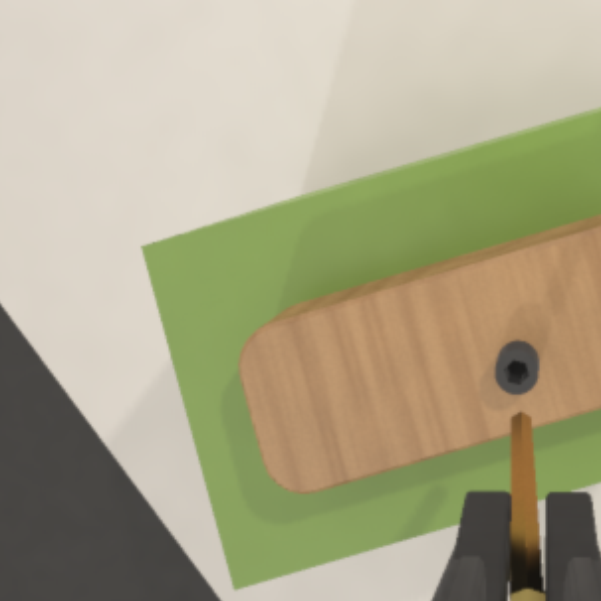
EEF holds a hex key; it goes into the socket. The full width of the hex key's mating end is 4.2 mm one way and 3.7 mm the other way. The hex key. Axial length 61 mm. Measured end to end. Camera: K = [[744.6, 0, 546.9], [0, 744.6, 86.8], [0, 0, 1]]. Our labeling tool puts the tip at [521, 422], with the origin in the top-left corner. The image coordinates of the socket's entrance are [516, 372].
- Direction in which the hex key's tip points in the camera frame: [-0.05, 0.09, 0.99]
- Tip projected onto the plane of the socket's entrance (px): [522, 405]

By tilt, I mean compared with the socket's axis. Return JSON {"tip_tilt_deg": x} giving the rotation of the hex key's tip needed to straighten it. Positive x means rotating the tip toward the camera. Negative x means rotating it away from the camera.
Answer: {"tip_tilt_deg": 4}
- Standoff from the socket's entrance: 8 mm

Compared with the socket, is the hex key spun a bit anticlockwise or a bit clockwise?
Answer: clockwise

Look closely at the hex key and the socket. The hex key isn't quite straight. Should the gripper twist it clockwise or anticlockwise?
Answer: anticlockwise
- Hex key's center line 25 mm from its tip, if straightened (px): [513, 492]

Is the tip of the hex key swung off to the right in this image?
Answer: No.

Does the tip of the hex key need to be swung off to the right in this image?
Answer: Yes.

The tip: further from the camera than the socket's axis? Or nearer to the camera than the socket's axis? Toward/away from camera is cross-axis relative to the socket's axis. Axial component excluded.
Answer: Further
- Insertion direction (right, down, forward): [0.01, 0.04, 1.00]
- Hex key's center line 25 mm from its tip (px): [523, 482]
